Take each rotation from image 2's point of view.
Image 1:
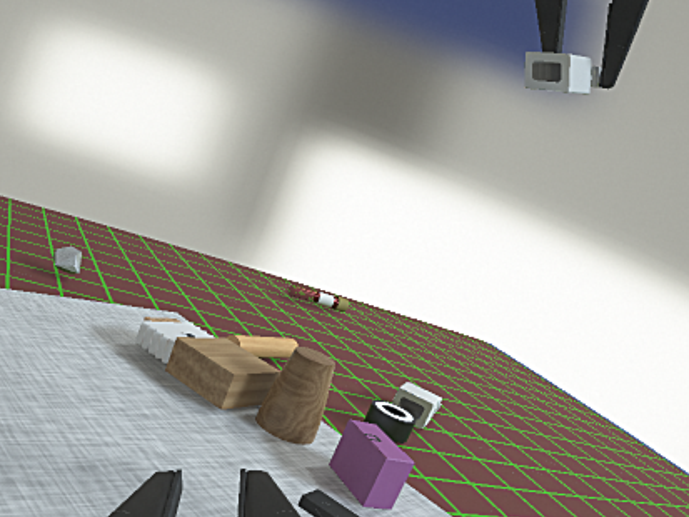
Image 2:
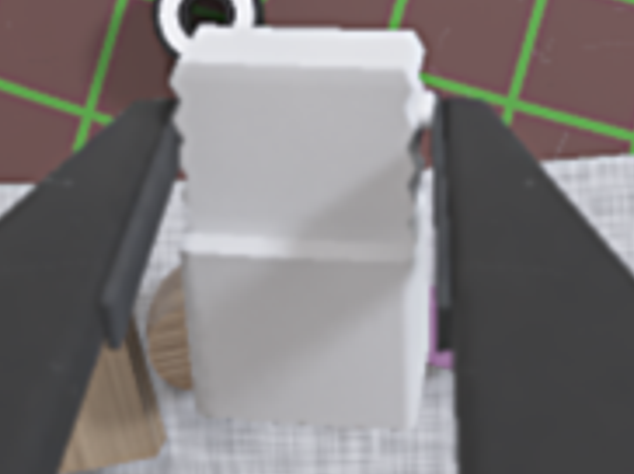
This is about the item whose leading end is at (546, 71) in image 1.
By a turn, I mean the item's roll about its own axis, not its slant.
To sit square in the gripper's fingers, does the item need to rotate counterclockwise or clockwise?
Counterclockwise

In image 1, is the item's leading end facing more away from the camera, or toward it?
Toward
